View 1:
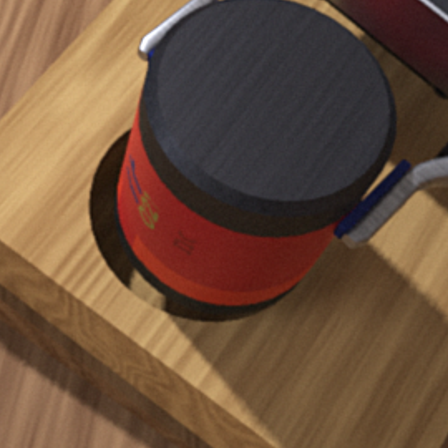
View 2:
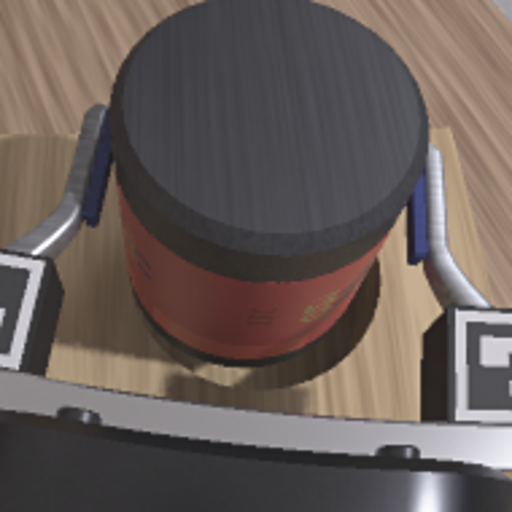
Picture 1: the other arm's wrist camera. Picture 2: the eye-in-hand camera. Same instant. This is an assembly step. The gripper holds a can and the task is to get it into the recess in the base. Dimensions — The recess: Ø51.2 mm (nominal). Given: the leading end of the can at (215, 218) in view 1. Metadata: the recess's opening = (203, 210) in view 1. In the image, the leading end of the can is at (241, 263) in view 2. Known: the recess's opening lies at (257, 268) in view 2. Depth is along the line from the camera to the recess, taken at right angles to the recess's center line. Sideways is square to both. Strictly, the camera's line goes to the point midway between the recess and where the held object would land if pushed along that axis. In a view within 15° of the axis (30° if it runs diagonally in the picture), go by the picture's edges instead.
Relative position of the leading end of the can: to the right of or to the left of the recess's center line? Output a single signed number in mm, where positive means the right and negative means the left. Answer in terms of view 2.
-3.4
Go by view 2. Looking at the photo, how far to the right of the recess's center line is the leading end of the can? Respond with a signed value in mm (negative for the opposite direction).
-3.4
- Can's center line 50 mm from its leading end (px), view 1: (267, 106)
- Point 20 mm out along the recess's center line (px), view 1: (220, 170)
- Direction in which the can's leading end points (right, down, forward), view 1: [-0.08, 0.51, 0.85]
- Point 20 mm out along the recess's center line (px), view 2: (269, 222)
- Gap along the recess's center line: 1.2 mm
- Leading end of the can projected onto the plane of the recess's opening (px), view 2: (240, 266)
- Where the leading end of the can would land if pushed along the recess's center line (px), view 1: (214, 220)
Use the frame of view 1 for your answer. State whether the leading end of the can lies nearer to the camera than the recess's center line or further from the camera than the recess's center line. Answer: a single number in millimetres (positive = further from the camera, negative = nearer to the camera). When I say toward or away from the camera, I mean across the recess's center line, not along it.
-1.2
